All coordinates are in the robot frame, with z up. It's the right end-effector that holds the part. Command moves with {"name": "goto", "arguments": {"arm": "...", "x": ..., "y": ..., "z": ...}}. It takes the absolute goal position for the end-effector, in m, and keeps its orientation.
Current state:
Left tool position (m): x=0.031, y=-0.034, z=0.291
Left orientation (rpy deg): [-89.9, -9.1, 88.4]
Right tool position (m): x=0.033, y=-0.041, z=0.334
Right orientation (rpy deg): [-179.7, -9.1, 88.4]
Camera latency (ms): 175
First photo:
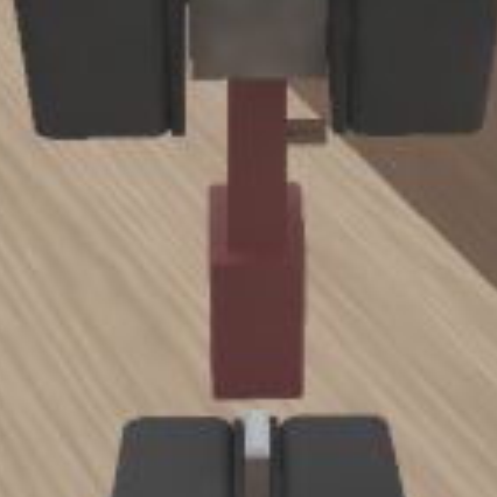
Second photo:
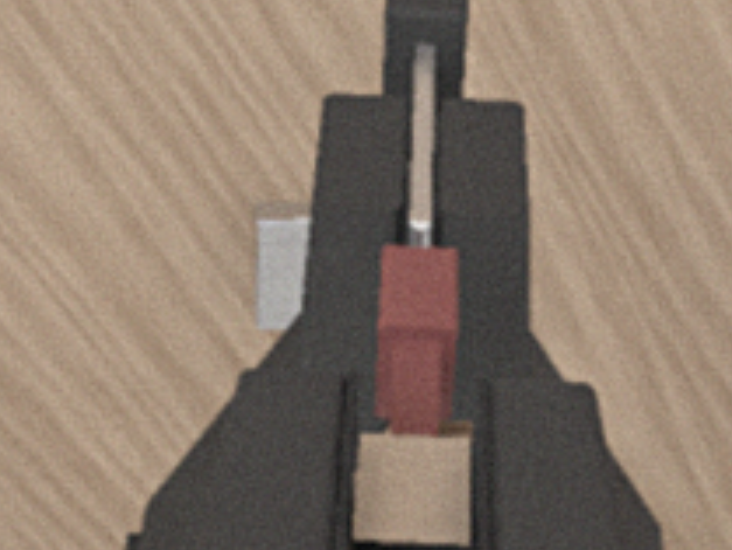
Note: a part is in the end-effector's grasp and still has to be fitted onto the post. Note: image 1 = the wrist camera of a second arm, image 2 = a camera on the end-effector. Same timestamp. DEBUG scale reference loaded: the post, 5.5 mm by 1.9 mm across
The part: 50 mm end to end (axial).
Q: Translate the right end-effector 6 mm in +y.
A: {"name": "goto", "arguments": {"arm": "right", "x": 0.033, "y": -0.035, "z": 0.334}}
